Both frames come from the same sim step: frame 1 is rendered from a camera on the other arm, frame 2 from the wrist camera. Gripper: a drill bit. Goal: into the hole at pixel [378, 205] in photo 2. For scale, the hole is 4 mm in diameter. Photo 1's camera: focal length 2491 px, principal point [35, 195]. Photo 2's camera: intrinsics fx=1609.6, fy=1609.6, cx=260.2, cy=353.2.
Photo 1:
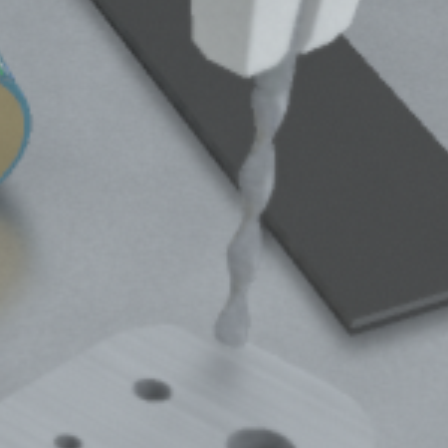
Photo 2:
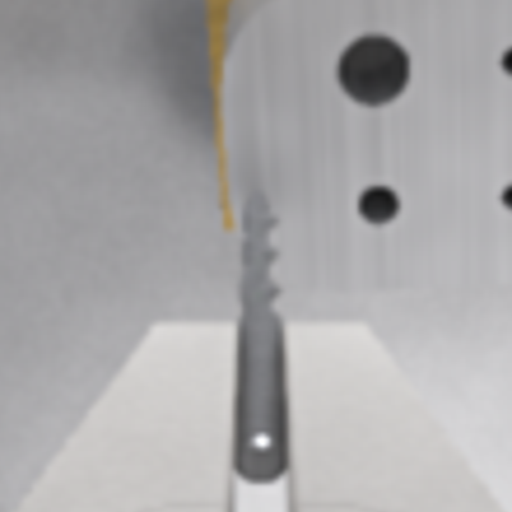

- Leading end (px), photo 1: [228, 341]
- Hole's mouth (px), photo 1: [152, 390]
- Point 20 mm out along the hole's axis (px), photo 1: [177, 211]
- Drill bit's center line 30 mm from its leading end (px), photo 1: [274, 73]
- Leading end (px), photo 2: [260, 207]
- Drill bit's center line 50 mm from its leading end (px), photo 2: [260, 449]
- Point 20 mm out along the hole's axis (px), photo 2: [395, 283]
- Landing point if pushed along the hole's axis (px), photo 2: [260, 202]
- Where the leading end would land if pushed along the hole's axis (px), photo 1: [227, 351]

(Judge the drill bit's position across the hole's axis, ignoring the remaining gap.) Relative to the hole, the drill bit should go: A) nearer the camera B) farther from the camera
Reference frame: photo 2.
B

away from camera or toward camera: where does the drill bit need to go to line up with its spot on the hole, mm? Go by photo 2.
away from camera, 1.6 mm
